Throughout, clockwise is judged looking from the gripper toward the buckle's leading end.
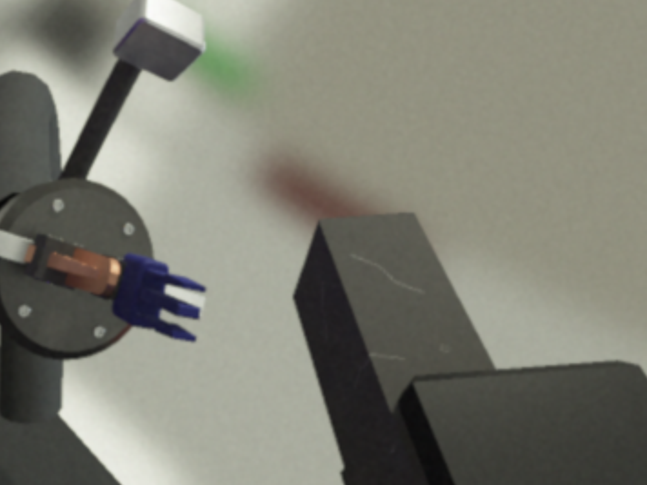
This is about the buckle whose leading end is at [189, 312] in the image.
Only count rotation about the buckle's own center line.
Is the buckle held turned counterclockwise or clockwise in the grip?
clockwise
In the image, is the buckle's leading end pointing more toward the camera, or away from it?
toward
